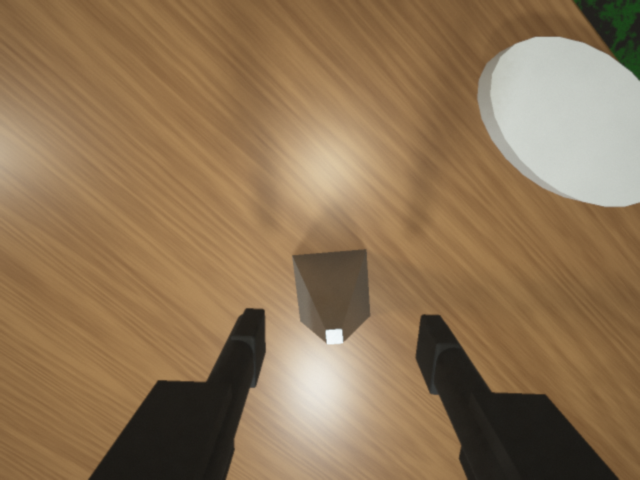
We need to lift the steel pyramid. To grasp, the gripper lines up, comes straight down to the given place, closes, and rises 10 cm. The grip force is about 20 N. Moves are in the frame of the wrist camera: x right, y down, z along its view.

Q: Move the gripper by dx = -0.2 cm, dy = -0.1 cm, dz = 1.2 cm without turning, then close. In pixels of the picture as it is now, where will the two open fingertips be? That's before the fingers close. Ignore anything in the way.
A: (265, 322) and (406, 327)

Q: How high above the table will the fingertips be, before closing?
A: 3.8 cm

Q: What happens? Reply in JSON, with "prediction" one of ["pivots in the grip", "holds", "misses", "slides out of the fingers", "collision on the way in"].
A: {"prediction": "holds"}

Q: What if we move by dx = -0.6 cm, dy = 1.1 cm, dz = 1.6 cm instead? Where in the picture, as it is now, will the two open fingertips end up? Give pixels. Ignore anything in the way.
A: (259, 344) and (396, 349)

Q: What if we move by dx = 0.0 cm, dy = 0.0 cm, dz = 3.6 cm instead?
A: (276, 313) and (398, 318)

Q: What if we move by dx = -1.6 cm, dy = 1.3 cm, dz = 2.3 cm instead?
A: (242, 344) and (375, 349)

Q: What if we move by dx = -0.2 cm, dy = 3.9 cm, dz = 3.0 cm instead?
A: (271, 387) and (398, 392)

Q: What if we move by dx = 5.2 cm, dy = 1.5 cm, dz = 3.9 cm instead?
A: (368, 338) and (489, 342)

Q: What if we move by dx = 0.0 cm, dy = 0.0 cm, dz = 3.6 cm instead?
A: (276, 314) and (398, 318)

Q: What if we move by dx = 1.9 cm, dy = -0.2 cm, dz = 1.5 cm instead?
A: (308, 318) and (447, 323)
